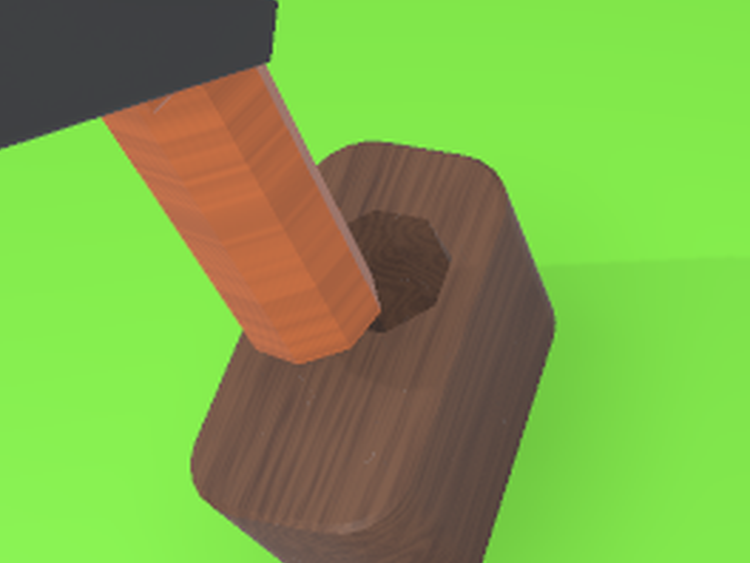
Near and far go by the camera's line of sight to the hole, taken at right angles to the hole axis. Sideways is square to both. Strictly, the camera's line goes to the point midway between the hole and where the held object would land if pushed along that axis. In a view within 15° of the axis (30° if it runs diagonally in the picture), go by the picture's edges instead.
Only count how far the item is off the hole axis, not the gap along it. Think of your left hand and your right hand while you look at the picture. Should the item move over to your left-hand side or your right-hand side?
It should move over to the right-hand side.
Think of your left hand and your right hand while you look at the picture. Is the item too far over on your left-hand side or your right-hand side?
It's too far over on the left-hand side.
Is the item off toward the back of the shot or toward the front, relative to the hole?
Toward the front
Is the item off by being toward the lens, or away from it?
Toward the lens, 6.6 mm.
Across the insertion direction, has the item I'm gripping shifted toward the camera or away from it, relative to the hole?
It has shifted toward the camera.
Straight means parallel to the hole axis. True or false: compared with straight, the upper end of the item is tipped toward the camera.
False
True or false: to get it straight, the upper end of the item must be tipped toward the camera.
True
